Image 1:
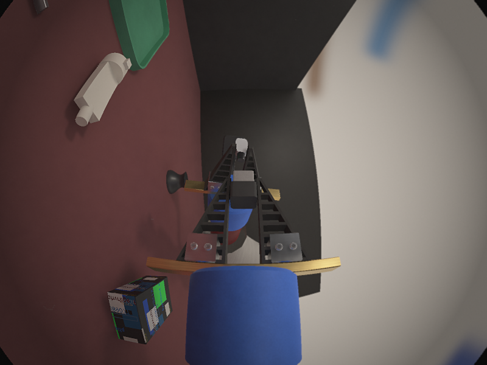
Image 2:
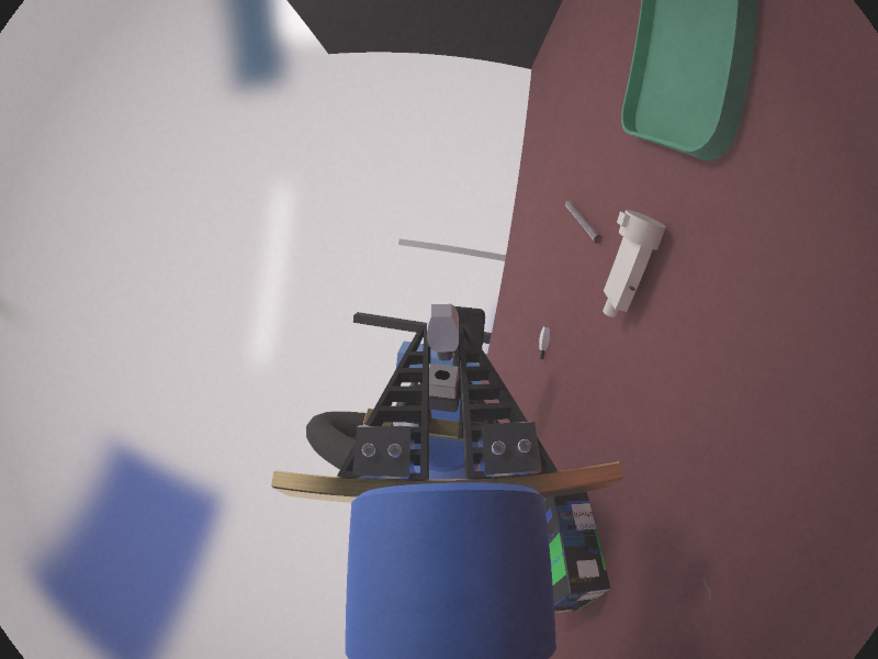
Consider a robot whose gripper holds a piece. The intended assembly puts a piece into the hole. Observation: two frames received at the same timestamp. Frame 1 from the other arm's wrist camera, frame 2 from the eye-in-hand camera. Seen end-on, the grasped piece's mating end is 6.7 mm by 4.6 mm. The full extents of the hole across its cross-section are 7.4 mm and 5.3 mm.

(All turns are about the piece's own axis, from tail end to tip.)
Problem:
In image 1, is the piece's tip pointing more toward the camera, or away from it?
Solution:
toward
